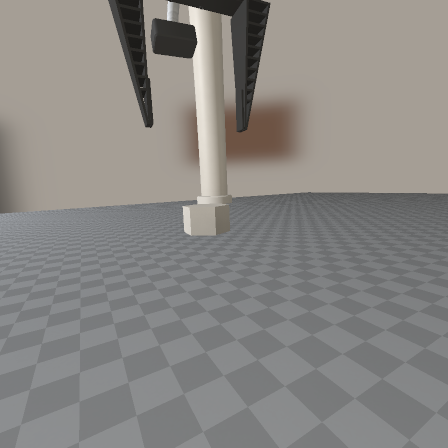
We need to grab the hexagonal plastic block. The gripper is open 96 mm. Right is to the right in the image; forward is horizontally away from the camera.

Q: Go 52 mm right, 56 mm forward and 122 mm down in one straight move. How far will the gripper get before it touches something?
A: About 126 mm
